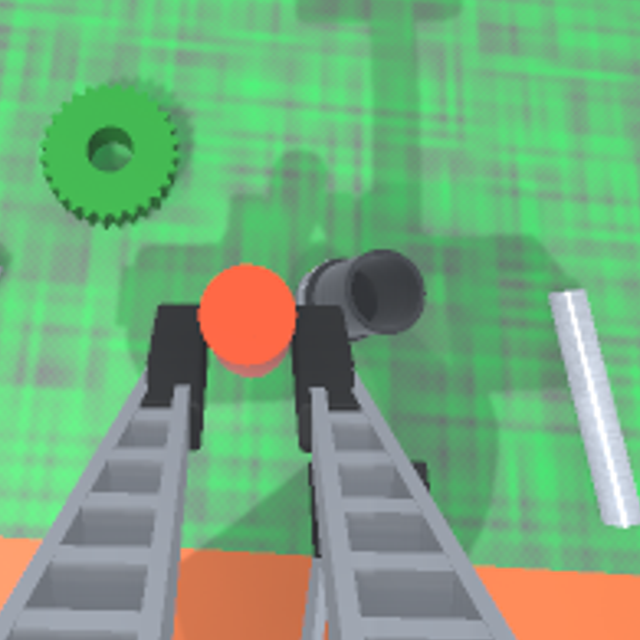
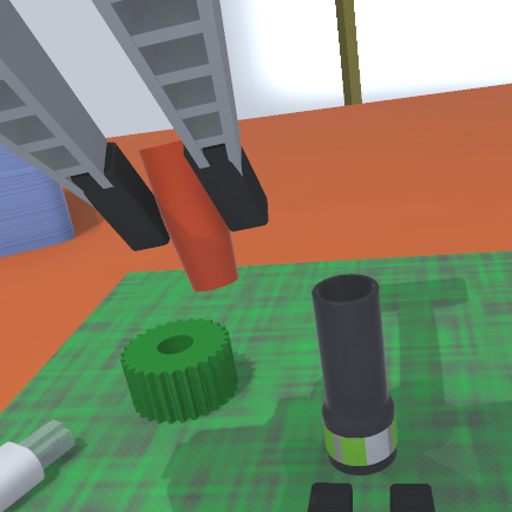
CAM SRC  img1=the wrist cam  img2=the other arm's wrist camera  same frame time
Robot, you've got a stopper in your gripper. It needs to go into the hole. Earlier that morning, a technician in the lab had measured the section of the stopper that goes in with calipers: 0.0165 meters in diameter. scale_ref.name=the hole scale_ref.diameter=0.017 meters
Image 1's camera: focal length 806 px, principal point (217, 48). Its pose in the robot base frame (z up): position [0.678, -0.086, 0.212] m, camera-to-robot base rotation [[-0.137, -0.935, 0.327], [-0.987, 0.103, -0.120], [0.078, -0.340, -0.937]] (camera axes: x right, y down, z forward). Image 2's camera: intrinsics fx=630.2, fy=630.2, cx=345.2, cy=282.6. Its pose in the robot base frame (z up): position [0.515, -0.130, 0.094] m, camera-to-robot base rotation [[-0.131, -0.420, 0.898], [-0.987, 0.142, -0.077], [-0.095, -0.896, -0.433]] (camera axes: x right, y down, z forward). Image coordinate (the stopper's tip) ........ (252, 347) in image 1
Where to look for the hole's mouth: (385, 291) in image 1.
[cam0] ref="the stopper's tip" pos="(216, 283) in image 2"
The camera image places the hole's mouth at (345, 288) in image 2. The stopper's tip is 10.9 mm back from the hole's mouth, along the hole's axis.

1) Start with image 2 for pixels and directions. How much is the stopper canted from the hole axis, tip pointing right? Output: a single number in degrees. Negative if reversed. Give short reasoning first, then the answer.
Tip at (216, 283)
30 mm back along its center line: (182, 175)
If it were straight, that would be at (194, 176)
The difference has a component of 13.3 px left
At about 3.99 px/mm, that's 13.3 / 3.99 = 3.3 mm
Its rear end leans asin(3.3 / 30) = 6° that way, so its tip points right
Answer: +6
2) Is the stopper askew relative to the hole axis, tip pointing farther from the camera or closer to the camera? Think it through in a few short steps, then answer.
If it were straight, the stopper would be seen about 66° from end-on
It's seen about 77° from end-on
Its rear end leans 77 - 66 = 11° farther from the camera, so its tip points closer to the camera
Answer: Closer
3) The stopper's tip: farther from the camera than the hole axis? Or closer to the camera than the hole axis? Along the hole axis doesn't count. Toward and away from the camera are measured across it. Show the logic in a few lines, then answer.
Image 2: tip at (216, 283), hole at (345, 288)
Image 1: tip at (252, 347), hole at (385, 291)
Let g be the gap along the axis, d the offset away from image 2's camera, and s the offset to the right in image 2
s ≈ -35.7 mm
In image 2 it looks 5.0 mm out along the axis: 0.9 g + 0.44 d + 0.05 s = 5.0
In image 1 it looks 5.9 mm across the axis (down is positive): -1.0 d + 0.03 s = 5.9
Solving: g = 10.9 mm, d = -7.0 mm
Answer: Closer
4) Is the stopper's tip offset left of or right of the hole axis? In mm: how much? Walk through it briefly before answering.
Tip at (216, 283), hole at (345, 288)
Gap along the axis ≈ 10.9 mm
Pushed straight in, it lands at (223, 318)
Its miss has a component of 125.2 px left
Scale that way ≈ 3.5 px/mm
Offset = 125.2 / 3.5 = 35.8 mm
Answer: Left, 35.8 mm
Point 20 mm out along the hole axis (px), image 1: (410, 285)
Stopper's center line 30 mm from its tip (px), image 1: (248, 322)
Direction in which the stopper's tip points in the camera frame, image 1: [0.06, 0.48, 0.87]
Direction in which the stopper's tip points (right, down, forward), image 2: [0.23, 0.93, 0.27]
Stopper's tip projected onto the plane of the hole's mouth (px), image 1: (246, 347)
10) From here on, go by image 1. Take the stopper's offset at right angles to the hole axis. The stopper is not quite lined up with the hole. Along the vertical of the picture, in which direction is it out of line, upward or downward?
Downward
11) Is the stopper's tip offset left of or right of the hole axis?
Left
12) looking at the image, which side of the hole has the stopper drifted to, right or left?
left
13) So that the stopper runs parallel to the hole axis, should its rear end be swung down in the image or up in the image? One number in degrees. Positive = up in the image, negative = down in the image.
-9
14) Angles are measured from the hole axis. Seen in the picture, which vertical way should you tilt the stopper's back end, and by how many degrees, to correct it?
Down, 9°
